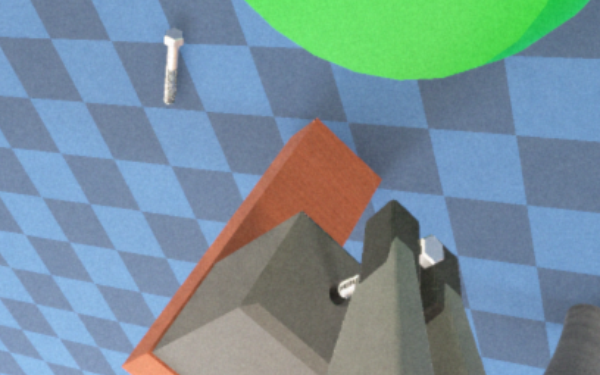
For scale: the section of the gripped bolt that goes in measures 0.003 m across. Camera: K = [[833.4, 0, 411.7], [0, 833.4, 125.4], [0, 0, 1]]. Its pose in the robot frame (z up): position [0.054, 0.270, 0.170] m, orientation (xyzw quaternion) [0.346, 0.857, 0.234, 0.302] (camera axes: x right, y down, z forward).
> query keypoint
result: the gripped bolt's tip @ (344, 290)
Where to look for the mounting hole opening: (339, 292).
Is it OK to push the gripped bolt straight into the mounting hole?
Yes. It's lined up and straight, so push it straight in.
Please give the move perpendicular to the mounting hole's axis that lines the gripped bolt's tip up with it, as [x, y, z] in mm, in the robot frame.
[0.0, 0.2, -0.2]
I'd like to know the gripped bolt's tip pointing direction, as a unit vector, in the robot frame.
[1.00, -0.08, 0.00]
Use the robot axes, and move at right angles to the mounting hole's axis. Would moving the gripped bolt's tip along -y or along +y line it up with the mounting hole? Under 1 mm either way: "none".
none
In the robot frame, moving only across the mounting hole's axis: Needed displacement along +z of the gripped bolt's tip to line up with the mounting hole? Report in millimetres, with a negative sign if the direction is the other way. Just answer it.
0
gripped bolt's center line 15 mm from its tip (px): (394, 266)
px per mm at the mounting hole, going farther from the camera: 4.2
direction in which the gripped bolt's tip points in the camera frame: [-0.63, 0.40, 0.66]
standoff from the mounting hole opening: 2 mm
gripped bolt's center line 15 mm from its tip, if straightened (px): (394, 266)
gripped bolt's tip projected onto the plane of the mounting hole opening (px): (338, 292)
